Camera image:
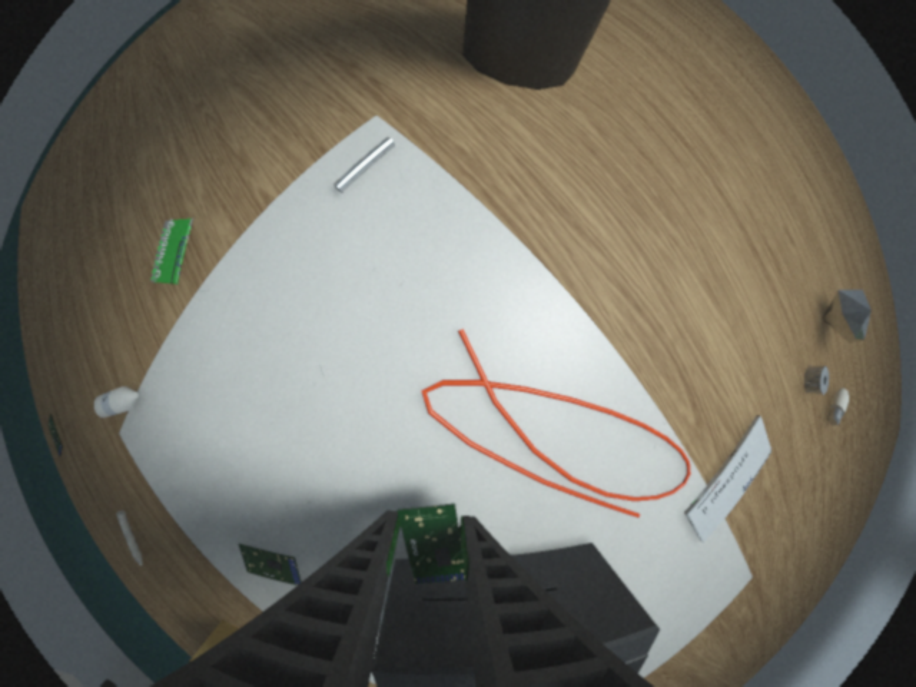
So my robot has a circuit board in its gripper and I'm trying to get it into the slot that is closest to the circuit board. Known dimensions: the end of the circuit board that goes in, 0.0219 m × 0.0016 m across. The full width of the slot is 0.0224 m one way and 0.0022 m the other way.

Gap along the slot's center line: 5.5 mm
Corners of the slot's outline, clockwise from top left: (421, 597), (476, 595), (476, 599), (421, 600)
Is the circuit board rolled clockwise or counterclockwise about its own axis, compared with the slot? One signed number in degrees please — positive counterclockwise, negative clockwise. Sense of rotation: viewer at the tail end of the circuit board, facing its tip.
+0.4
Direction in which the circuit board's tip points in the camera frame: [0.13, 0.99, 0.00]
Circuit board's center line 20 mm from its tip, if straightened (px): (439, 545)
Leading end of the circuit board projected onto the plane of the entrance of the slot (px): (441, 590)
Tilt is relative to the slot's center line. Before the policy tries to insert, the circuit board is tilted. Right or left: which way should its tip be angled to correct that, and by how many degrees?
Left, 6.5 degrees
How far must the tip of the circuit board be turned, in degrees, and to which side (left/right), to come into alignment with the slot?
6.5 degrees, left
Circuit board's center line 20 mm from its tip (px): (433, 545)
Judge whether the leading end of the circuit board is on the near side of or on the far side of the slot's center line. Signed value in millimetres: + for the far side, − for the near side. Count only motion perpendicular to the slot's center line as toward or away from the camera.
+6.0
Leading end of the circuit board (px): (441, 581)
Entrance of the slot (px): (448, 598)
